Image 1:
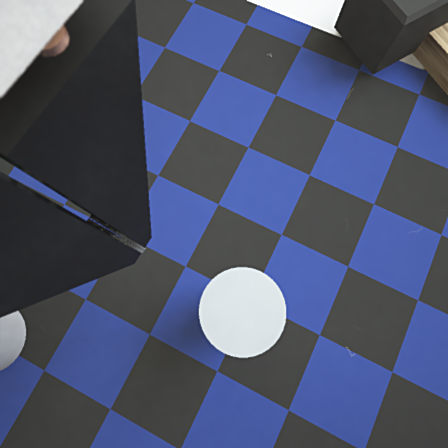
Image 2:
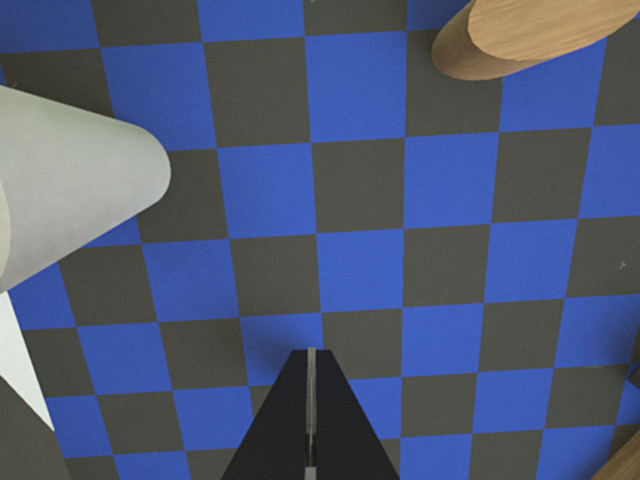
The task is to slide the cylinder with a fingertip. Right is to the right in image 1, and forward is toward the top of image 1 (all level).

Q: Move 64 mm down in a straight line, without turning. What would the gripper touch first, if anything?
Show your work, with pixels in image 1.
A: Path of the gripper's tip: (133, 244) to (160, 260)
Height above the table: 70 mm to 6 mm
Nothing is in the way.
Answer: Nothing
